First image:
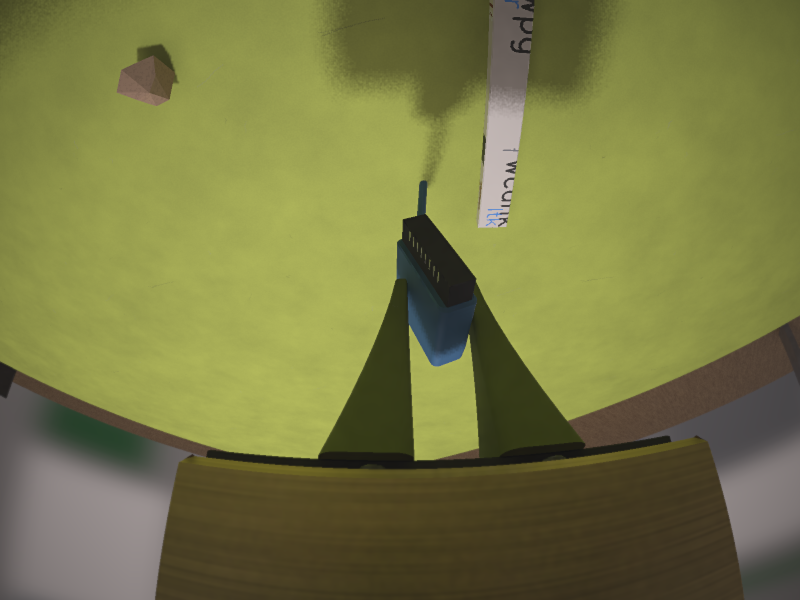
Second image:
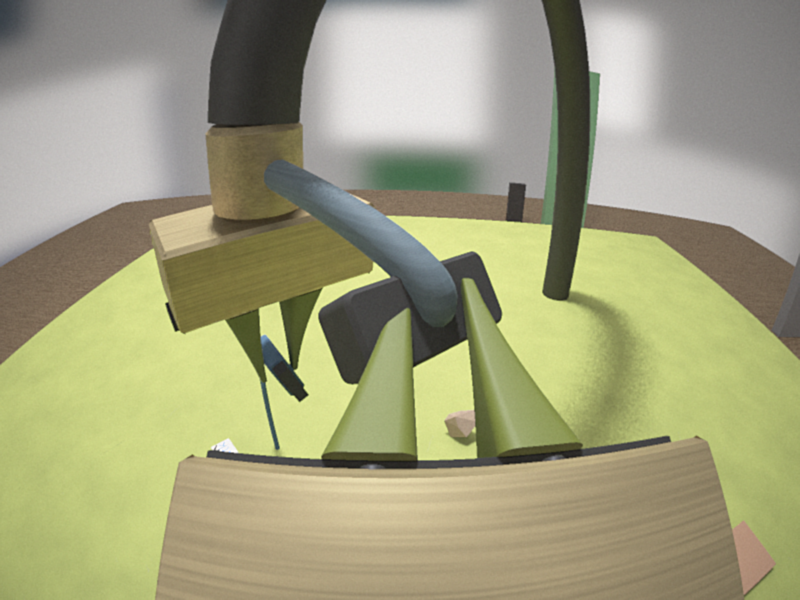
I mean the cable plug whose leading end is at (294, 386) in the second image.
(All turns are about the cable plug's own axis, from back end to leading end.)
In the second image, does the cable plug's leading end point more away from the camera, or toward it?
toward

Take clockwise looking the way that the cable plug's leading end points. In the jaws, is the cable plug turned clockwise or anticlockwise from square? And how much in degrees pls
clockwise, 22.1°

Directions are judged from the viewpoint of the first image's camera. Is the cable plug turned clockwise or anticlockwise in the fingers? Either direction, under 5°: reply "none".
anticlockwise

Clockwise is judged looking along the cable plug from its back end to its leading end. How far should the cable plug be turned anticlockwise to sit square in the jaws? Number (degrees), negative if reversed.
+22.1
